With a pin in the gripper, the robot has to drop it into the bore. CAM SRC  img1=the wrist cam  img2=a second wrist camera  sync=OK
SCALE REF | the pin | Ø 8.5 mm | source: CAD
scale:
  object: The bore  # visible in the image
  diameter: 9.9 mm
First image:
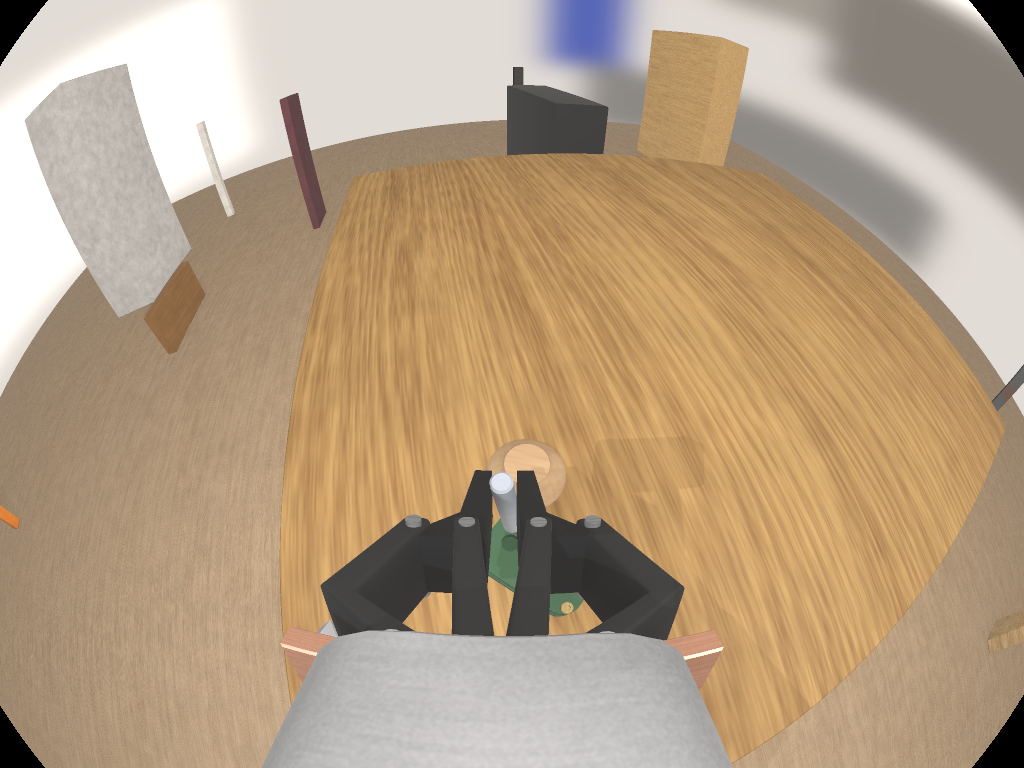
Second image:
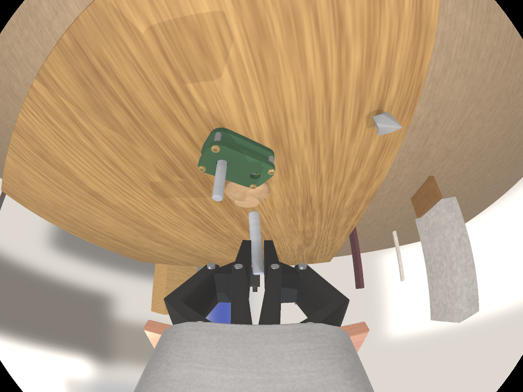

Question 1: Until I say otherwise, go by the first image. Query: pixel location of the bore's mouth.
[510, 542]

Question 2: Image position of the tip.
[512, 524]

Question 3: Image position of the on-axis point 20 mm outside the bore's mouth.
[510, 533]

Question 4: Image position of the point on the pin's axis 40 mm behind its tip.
[503, 492]

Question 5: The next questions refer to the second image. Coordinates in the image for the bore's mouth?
[255, 176]

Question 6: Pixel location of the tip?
[253, 212]

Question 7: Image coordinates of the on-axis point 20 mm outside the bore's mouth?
[254, 195]

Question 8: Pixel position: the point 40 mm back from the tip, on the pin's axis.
[257, 261]

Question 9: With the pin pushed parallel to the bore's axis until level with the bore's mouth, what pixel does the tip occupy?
[254, 175]

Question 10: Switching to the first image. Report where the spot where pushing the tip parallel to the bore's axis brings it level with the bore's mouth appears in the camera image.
[511, 544]

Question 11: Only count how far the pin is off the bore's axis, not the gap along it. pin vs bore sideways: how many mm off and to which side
0.9 mm, right

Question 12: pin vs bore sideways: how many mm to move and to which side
0.9 mm, left

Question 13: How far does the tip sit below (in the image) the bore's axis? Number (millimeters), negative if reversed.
0.9

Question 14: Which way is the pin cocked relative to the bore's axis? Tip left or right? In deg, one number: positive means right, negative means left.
5

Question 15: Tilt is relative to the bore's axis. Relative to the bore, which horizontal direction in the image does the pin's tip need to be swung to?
Left
